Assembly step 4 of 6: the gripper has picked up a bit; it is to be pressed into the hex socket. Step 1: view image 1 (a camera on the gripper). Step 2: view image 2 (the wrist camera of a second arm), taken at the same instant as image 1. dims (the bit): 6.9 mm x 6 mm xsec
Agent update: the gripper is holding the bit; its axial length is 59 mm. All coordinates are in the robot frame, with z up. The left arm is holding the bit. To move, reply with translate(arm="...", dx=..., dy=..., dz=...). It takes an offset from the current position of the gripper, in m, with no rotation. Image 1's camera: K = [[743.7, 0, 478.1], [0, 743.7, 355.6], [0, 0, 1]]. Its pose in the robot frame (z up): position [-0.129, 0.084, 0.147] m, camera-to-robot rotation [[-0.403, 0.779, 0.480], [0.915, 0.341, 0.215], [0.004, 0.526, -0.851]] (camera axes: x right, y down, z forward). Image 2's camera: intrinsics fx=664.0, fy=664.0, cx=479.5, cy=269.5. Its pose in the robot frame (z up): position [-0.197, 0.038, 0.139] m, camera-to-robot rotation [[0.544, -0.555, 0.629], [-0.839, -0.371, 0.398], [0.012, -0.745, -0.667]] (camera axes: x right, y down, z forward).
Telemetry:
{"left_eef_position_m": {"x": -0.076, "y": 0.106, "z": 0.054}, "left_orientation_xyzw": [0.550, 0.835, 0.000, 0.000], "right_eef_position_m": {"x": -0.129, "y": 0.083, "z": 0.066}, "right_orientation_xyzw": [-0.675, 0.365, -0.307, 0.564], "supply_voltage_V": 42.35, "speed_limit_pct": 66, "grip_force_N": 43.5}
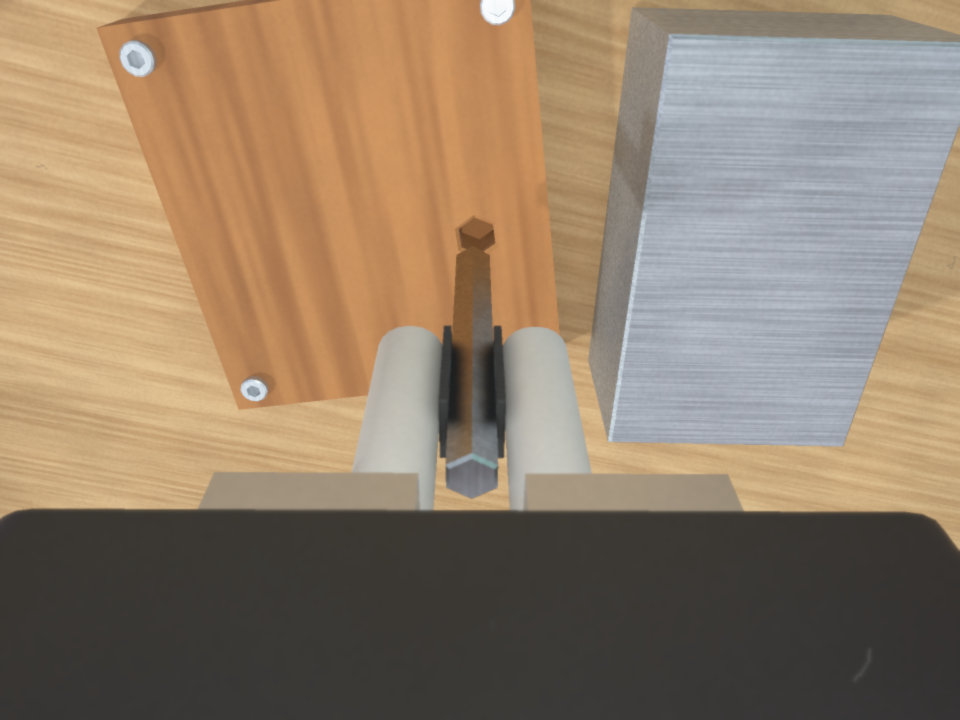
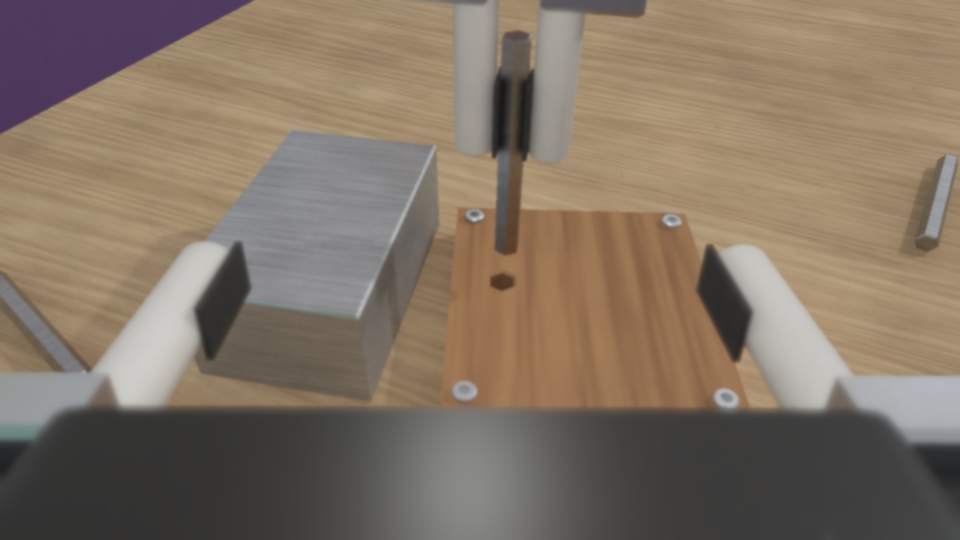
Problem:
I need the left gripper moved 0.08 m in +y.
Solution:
translate(arm="left", dx=0.000, dy=0.080, dz=0.000)
